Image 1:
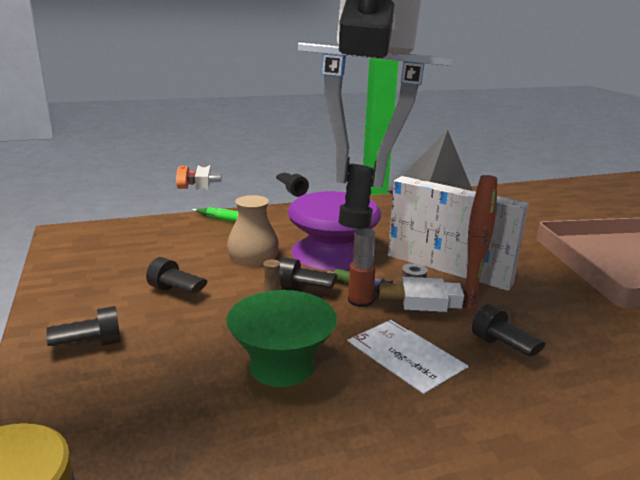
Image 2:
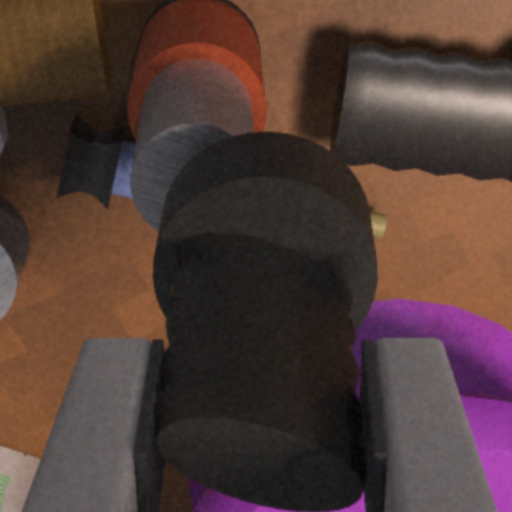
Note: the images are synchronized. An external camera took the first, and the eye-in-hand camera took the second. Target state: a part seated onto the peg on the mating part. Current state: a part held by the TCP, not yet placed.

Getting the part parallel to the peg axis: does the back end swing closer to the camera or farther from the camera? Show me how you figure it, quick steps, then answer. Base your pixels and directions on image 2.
If it were straight, the part would be seen about 24° from end-on
It's seen about 28° from end-on
Its back end leans 28 - 24 = 4° farther from the camera, so its leading end points closer to the camera
Answer: closer
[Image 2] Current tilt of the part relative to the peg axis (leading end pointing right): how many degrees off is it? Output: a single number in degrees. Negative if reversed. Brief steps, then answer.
Leading end at (266, 226)
50 mm back along its center line: (261, 446)
If it were straight, that would be at (285, 414)
The difference has a component of 23.9 px left
At about 9.29 px/mm, that's 23.9 / 9.29 = 2.6 mm
Its back end leans asin(2.6 / 50) = 3° that way, so its leading end points right
Answer: +3
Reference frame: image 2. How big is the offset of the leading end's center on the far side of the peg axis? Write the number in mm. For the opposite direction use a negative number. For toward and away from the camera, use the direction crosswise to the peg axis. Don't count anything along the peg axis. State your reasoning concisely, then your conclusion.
Image 2: leading end at (266, 226), peg at (194, 184)
Image 1: leading end at (354, 223), peg at (365, 232)
Let g be the gap along the axis, d the offset away from image 2's camera, and s the offset to the right in image 2
s ≈ 10.2 mm
In image 2 it looks 5.7 mm out along the axis: 0.37 g + 0.93 d - 0.07 s = 5.7
In image 1 it looks 7.4 mm out along the axis: 0.92 g + 0.4 d + 0.02 s = 7.4
Solving: g = 5.8 mm, d = 4.6 mm
Answer: +4.6
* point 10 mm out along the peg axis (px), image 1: (365, 222)
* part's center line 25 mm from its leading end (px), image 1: (357, 197)
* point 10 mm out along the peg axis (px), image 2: (193, 210)
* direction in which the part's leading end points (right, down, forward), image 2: [0.00, -0.49, 0.87]
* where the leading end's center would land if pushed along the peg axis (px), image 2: (264, 210)
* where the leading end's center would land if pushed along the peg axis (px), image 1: (354, 229)
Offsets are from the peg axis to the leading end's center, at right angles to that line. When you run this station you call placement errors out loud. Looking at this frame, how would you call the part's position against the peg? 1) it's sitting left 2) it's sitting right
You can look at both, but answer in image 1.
1
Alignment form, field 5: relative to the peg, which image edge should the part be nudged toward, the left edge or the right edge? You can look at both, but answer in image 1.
Right edge
